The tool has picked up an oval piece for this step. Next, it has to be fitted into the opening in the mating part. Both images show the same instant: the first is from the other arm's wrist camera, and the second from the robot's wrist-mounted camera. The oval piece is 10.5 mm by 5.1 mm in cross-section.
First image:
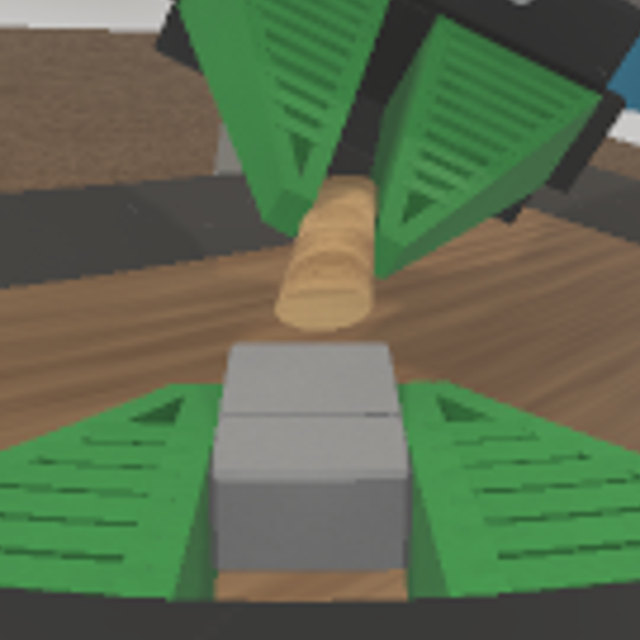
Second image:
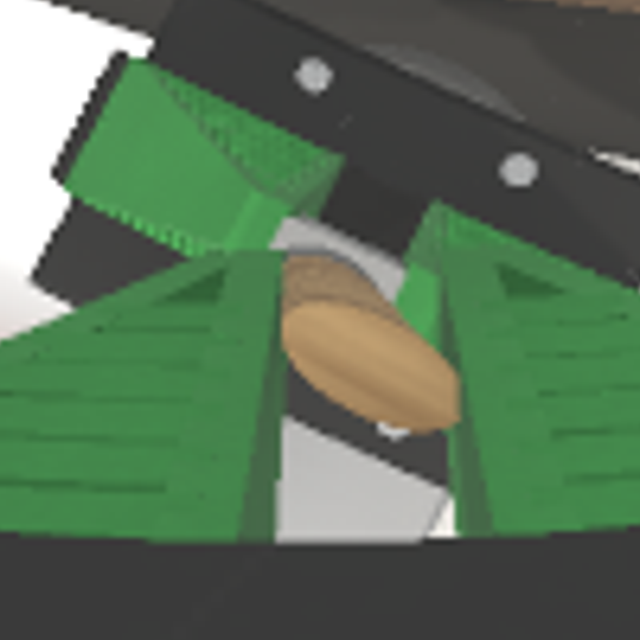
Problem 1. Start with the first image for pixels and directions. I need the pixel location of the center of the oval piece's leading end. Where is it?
(323, 308)
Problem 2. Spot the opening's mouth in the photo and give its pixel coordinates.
(309, 388)
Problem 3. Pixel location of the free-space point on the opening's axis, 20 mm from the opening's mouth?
(309, 311)
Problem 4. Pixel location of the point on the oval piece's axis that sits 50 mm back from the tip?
(341, 202)
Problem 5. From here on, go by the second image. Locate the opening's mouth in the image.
(328, 280)
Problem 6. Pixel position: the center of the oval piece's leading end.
(335, 293)
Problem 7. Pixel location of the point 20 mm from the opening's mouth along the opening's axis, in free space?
(318, 290)
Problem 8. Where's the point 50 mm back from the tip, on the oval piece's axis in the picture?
(365, 350)
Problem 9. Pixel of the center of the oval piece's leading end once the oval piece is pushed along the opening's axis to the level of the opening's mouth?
(345, 280)
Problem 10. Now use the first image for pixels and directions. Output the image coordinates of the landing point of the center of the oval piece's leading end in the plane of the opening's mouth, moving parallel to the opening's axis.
(327, 395)
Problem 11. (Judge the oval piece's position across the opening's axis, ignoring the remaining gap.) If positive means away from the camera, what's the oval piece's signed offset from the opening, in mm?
+1 mm
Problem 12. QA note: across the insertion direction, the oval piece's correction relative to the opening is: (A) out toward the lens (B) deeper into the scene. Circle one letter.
A
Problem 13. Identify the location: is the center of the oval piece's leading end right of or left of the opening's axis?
right
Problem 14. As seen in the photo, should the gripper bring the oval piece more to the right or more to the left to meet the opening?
It should bring it more to the left.
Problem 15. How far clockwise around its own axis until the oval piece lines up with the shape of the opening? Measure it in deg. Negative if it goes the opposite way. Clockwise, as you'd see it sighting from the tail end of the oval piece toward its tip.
-4.5
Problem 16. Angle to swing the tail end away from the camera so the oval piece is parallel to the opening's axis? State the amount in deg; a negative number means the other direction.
-1.5
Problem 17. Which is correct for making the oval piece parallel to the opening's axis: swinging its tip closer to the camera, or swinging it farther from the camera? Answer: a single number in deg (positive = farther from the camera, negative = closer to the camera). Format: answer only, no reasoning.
1.5
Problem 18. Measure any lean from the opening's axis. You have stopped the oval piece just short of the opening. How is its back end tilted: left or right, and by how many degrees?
Right, 4.0°
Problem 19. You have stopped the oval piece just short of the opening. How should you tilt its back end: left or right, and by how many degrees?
Left, 4.0°
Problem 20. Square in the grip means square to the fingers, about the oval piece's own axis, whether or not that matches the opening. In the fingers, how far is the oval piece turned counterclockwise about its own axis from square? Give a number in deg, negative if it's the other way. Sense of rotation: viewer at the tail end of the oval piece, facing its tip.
-31.7
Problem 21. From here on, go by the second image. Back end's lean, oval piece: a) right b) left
a
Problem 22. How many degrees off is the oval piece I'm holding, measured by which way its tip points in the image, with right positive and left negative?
-4.3°
